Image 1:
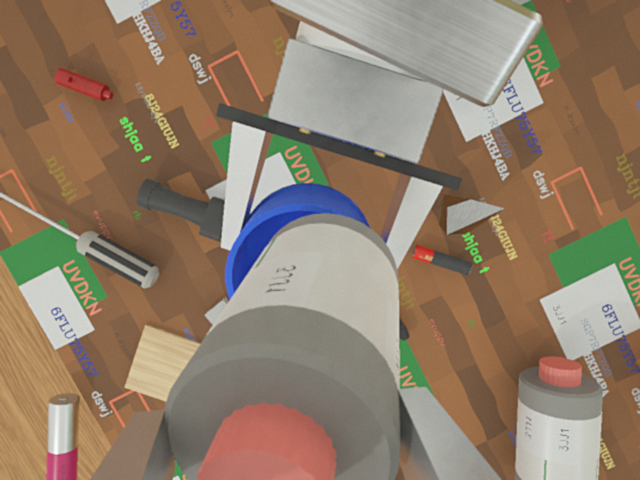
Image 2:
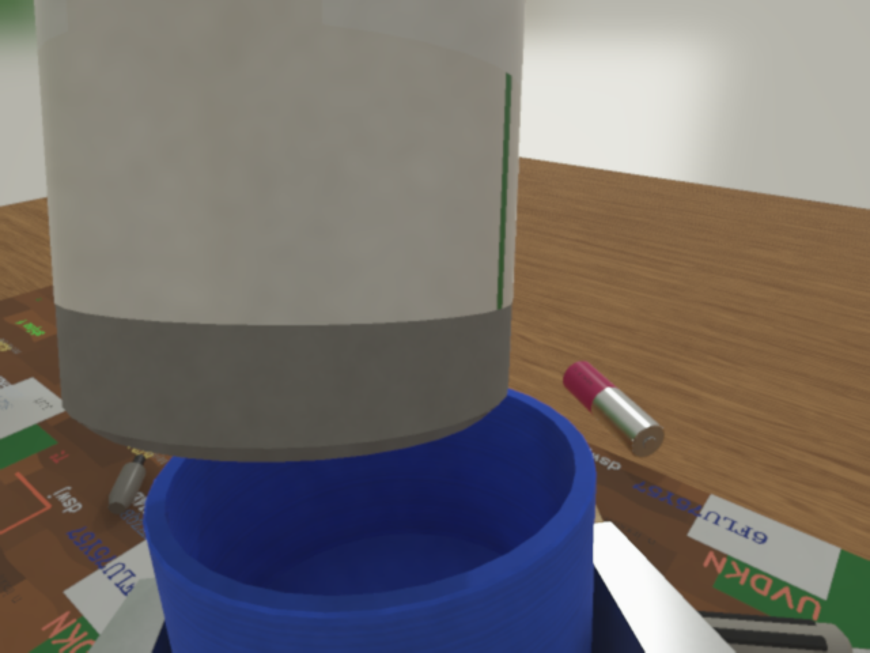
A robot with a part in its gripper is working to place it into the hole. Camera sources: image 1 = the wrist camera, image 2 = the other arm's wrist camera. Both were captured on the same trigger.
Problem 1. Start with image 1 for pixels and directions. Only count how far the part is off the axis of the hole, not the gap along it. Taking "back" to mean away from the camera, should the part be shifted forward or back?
back
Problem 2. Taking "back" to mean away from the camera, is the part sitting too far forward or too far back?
too far forward
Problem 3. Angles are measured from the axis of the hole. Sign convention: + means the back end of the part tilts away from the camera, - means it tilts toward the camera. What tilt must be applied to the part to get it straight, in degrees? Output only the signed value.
-7
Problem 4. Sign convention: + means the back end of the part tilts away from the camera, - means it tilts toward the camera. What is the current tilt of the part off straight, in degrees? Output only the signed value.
+7
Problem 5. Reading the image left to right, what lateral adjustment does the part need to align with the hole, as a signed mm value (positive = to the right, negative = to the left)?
-10.7 mm
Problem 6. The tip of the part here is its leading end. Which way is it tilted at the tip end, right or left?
right
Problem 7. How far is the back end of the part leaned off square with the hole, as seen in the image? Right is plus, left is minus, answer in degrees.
-7°
